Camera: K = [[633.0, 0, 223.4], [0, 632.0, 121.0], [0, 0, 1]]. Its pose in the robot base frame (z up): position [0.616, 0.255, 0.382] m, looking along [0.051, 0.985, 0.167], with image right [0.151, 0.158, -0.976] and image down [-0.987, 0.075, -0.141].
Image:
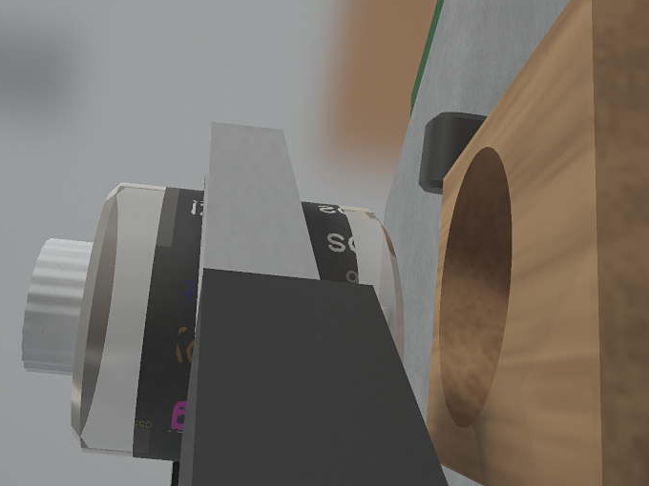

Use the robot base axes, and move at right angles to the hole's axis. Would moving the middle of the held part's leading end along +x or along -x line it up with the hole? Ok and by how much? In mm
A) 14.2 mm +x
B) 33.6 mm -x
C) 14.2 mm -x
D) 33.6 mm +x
A
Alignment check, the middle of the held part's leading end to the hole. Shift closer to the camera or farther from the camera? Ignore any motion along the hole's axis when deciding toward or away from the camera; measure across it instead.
Farther
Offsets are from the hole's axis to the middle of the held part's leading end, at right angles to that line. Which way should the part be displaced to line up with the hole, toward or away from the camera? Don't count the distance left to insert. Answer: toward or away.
away
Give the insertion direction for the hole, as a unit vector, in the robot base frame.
[0.00, 0.00, -1.00]
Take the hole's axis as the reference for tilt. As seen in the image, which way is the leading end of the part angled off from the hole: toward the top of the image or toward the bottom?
top
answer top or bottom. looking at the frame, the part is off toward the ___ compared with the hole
bottom
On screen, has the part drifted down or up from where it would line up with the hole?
Down
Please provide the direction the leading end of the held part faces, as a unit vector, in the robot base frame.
[0.04, 0.20, -0.98]
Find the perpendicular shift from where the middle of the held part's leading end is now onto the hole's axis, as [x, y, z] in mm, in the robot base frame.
[14.2, 7.8, 0.0]
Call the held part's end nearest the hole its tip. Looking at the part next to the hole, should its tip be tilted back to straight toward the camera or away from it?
Its tip should be tilted back toward the camera.
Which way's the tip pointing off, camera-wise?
Away from the camera.
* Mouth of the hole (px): (469,280)
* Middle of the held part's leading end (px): (364,335)
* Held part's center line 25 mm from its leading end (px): (248,323)
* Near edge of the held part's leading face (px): (403,348)
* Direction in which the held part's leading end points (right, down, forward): [0.99, 0.11, 0.04]
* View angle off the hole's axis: 77°
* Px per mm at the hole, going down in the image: 4.6
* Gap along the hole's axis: 21.4 mm
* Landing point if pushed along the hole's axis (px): (468,355)
